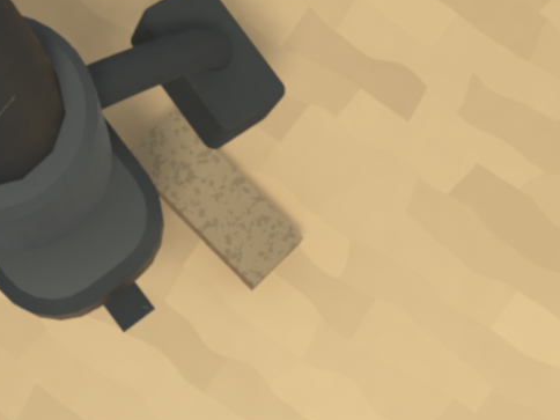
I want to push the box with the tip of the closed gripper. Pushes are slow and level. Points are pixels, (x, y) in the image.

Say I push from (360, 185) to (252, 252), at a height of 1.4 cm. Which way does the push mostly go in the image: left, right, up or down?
left

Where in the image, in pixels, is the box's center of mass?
(213, 200)

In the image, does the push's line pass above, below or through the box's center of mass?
Below it

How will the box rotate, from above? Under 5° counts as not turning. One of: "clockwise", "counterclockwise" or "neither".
clockwise
